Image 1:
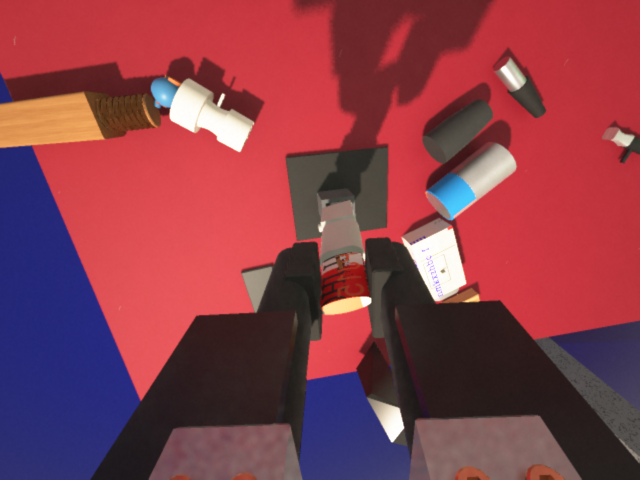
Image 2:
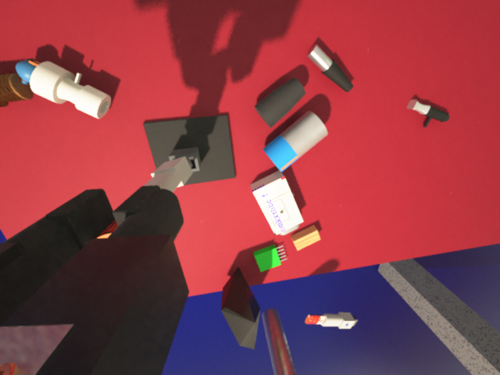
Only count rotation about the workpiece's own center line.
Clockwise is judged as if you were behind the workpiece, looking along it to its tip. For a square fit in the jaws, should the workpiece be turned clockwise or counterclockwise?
clockwise

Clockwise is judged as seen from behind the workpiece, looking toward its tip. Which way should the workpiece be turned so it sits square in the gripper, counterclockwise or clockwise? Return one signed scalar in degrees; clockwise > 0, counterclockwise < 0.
+13
